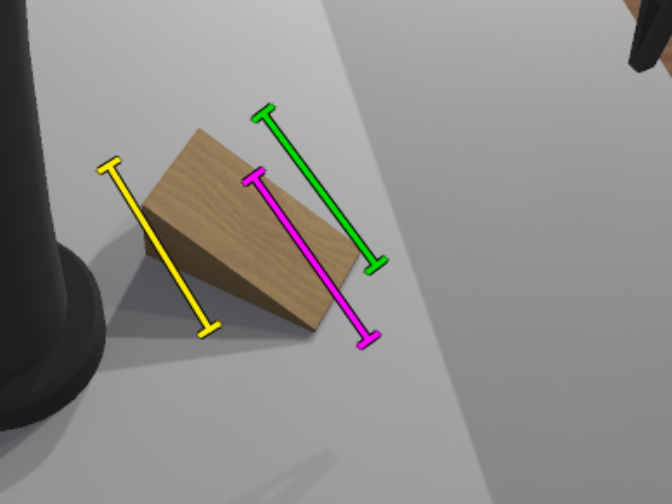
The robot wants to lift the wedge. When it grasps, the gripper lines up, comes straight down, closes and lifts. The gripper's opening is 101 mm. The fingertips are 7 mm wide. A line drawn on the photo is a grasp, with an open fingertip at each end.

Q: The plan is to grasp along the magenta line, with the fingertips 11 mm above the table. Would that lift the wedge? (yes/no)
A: no
